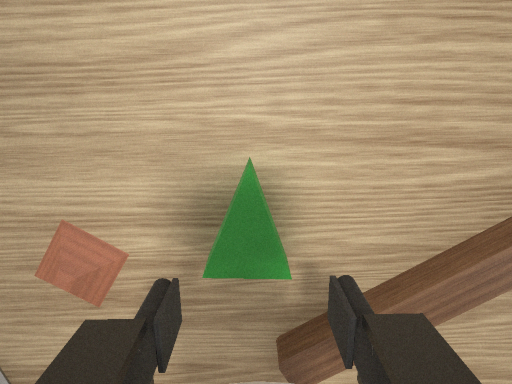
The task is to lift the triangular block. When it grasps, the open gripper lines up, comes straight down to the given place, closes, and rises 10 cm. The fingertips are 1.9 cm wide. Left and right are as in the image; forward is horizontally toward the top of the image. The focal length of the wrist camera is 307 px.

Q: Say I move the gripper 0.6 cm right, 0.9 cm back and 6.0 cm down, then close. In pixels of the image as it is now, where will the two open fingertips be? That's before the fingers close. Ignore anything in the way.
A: (215, 251) and (312, 250)

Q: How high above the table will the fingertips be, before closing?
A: 0.7 cm

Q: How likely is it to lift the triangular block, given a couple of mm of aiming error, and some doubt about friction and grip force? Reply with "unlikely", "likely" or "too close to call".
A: unlikely

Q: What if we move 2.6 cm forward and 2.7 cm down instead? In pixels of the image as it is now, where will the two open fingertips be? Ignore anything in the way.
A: (190, 213) and (317, 211)

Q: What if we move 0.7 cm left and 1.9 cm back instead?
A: (167, 341) and (308, 338)
